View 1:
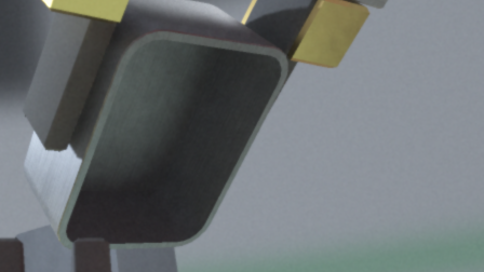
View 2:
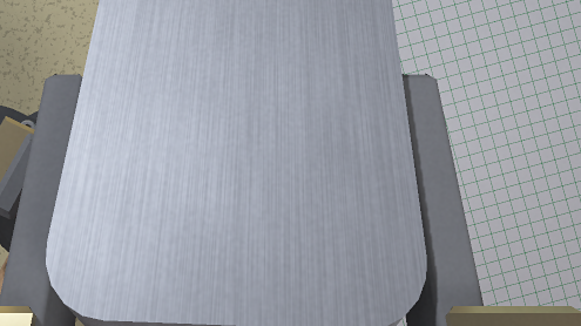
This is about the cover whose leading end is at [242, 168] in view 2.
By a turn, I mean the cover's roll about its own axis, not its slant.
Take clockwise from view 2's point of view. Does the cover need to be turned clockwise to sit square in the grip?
no
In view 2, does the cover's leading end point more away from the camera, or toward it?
away
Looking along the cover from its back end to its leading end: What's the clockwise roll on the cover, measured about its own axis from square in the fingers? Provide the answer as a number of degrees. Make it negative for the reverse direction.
2
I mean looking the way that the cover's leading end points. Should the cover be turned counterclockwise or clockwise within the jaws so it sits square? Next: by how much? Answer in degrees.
counterclockwise, 2°
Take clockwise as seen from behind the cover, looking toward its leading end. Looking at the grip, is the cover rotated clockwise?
yes
